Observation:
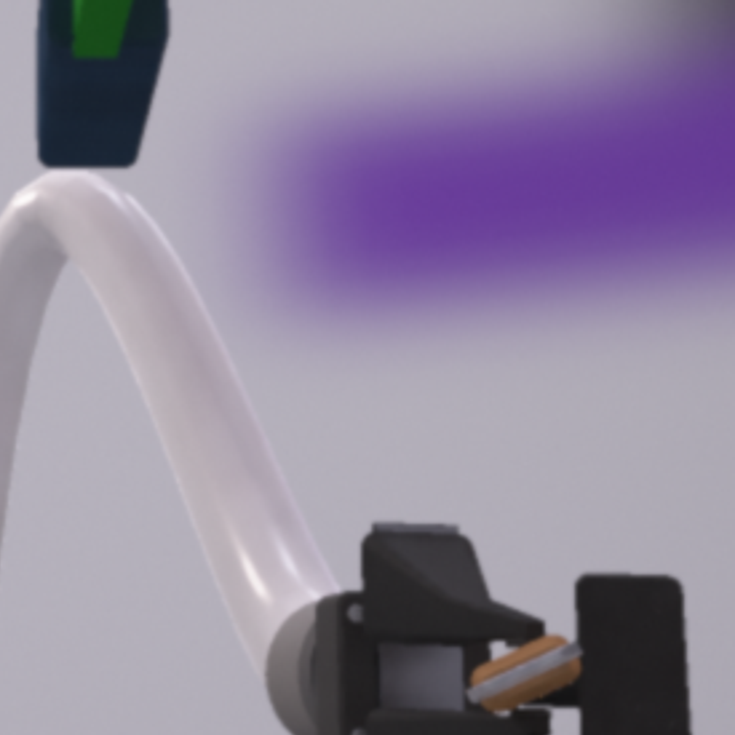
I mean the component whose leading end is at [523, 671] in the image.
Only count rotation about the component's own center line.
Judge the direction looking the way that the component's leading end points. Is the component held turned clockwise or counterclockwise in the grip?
clockwise
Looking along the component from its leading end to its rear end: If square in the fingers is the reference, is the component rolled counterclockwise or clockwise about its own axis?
counterclockwise
